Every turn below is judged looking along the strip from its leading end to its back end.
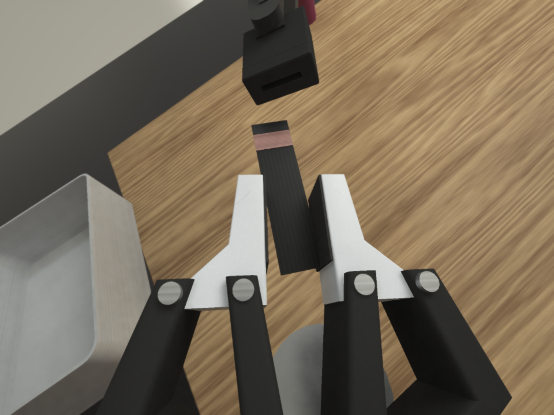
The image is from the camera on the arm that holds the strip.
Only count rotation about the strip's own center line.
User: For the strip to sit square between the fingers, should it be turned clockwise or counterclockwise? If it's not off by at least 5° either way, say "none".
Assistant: none
